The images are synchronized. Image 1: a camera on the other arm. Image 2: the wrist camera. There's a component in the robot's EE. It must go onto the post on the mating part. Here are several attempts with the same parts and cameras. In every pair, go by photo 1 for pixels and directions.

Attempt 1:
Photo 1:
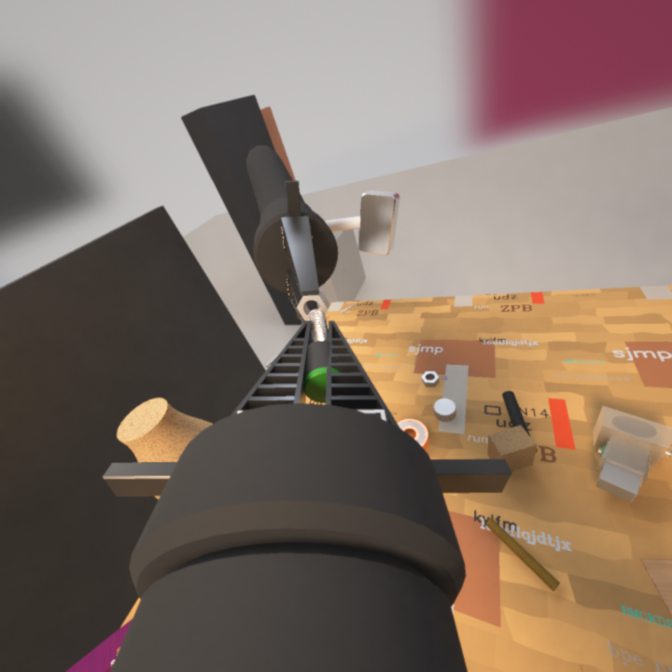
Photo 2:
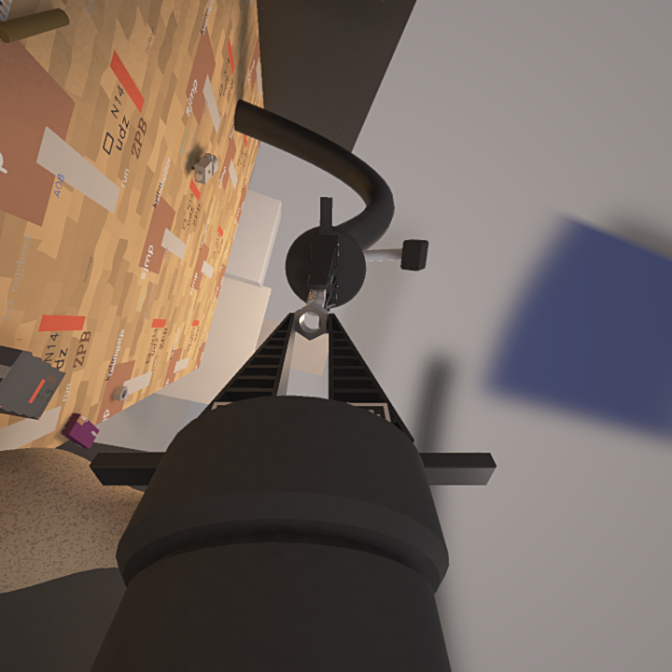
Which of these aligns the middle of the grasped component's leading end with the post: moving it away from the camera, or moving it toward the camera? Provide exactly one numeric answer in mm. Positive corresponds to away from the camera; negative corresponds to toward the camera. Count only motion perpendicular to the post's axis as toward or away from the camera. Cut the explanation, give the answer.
0.6

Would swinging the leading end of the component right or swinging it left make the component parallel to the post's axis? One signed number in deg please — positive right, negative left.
13
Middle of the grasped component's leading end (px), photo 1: x=312, y=308
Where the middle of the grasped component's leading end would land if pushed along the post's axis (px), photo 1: x=312, y=316
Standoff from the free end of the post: 11.2 mm

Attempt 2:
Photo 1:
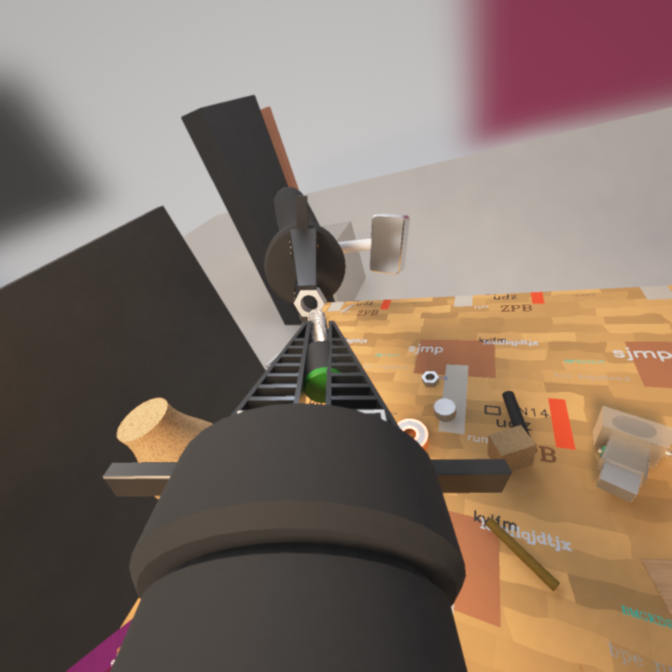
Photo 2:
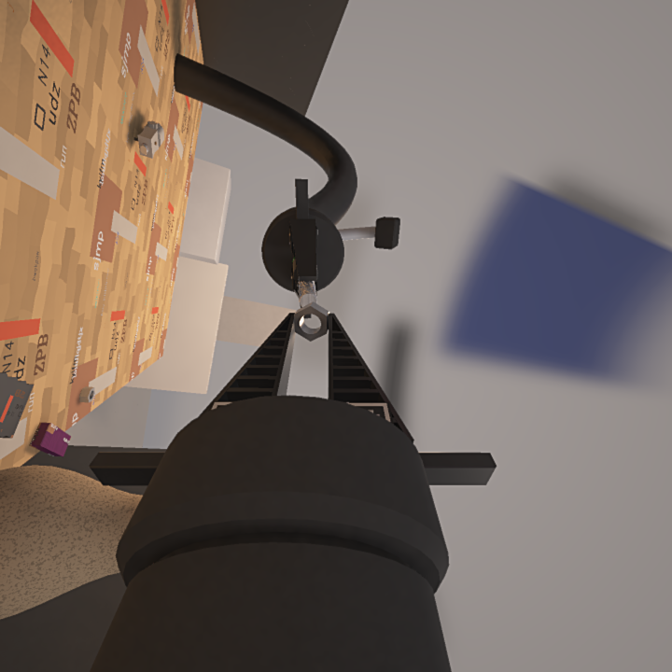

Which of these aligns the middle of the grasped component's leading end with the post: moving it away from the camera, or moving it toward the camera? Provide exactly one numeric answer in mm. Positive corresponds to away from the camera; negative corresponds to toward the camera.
2.6

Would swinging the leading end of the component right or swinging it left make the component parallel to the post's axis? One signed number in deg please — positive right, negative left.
12
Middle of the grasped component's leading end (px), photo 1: x=309, y=303
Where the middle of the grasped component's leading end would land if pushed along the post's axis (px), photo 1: x=309, y=313
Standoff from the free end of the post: 15.1 mm

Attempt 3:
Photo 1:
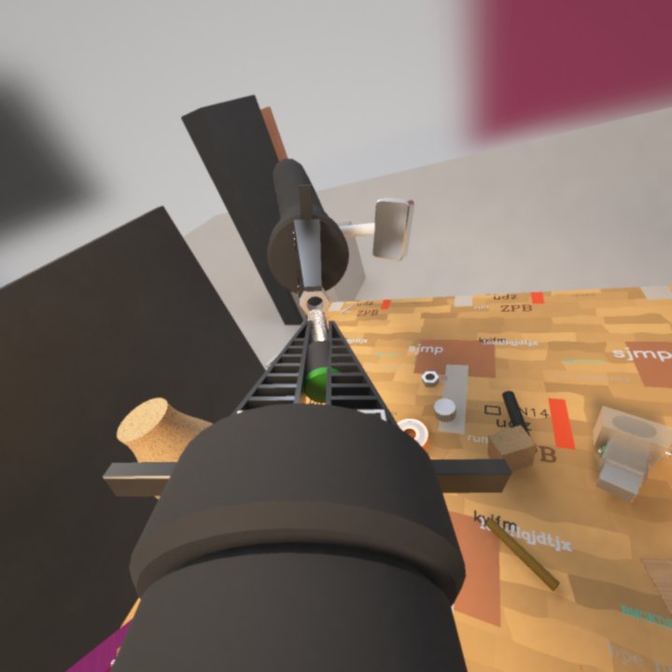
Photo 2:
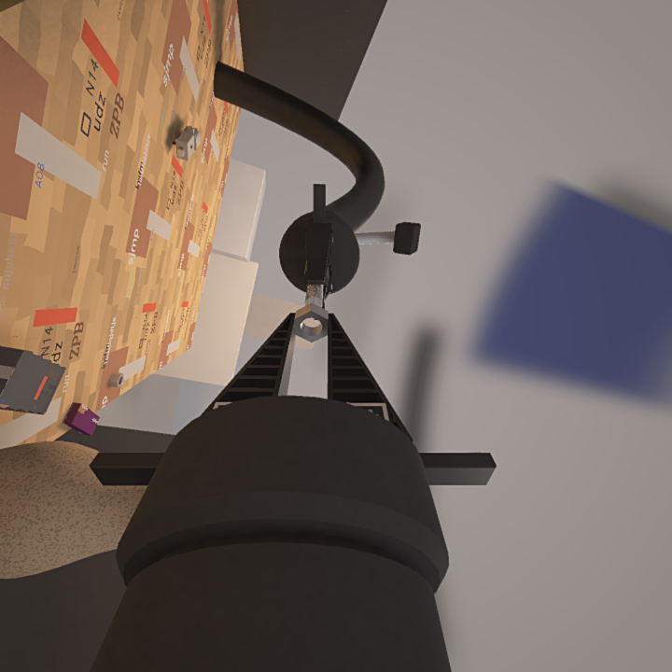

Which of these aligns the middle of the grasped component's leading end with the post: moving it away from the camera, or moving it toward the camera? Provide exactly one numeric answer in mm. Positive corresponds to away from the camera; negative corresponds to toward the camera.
0.0

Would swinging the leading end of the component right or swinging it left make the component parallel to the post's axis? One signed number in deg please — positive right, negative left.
0
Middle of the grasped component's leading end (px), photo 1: x=315, y=304
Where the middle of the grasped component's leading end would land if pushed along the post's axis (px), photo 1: x=316, y=316
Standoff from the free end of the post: 18.5 mm

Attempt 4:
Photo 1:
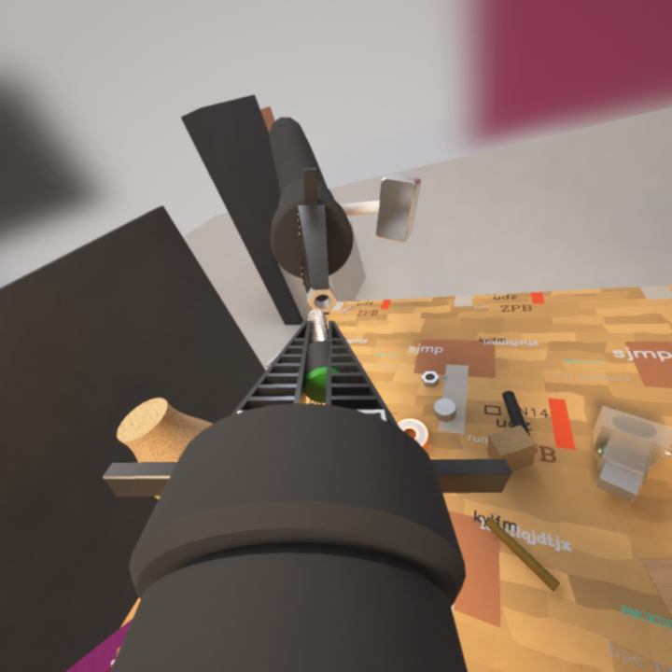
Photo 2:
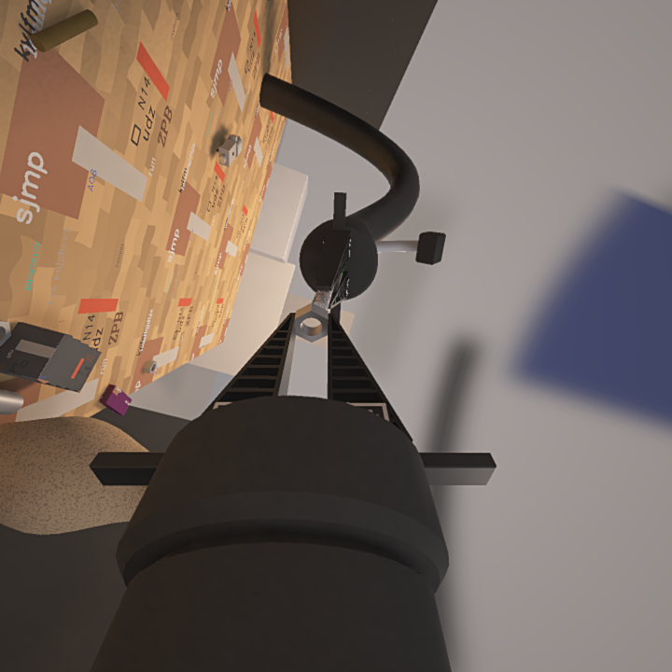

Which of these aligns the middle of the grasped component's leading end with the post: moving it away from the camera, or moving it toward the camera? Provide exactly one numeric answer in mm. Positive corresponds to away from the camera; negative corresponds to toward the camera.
-0.7
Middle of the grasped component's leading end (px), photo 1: x=322, y=301
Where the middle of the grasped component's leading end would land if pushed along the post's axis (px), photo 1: x=325, y=316
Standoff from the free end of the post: 22.3 mm

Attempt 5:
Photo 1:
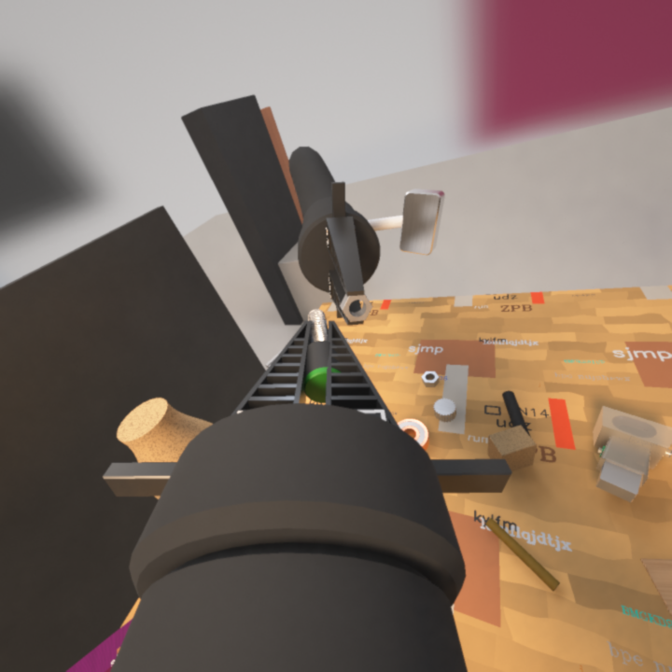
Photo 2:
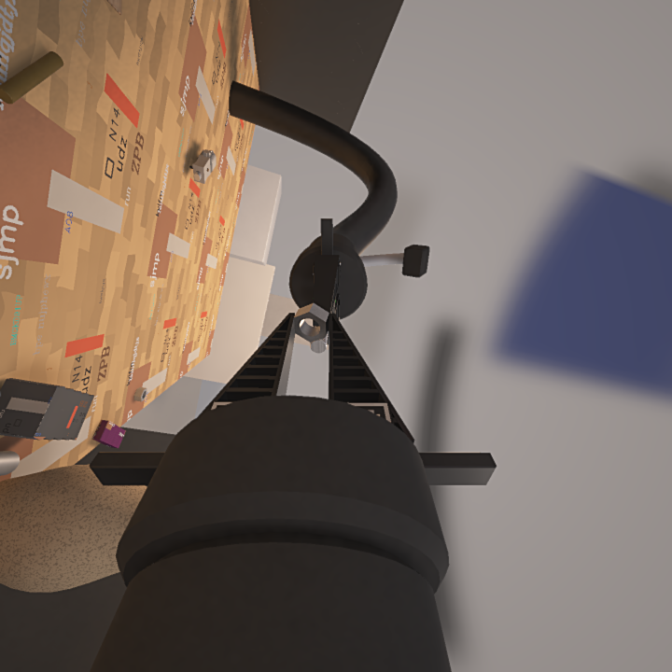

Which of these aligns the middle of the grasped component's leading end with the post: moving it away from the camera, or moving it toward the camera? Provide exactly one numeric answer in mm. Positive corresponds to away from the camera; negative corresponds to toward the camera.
-6.9

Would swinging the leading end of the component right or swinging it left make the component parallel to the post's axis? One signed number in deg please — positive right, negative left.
-4
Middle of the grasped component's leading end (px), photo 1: x=357, y=308
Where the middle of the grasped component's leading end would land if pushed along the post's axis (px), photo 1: x=360, y=315
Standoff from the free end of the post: 10.2 mm
